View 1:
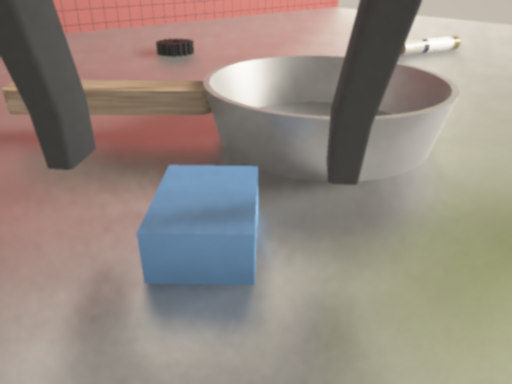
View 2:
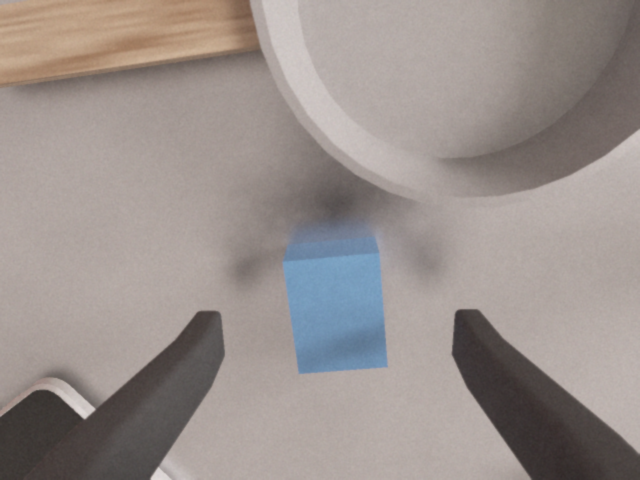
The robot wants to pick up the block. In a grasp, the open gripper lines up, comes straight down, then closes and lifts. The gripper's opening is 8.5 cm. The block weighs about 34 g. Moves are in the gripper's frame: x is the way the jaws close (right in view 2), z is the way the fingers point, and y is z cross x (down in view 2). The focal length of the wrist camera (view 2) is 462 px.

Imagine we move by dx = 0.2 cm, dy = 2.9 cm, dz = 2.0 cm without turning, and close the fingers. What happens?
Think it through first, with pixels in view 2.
Open fingertips: (243, 370) and (440, 370)
Their height above the table: 1.2 cm
Way in: clear.
The fingers overlap it by 0.8 cm from their tips.
Width at the pads: 3.6 cm
Once gripped, the pads press on it head-on.
Weight: about 34 g
Center of mass: (337, 305), 2.4 cm horizontally from the middle of where it's gripped
The pads can hold that.
Answer: It's held firmly, and lifts cleanly.

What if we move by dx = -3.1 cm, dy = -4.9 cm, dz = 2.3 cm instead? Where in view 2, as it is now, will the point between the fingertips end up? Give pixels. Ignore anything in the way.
(255, 191)
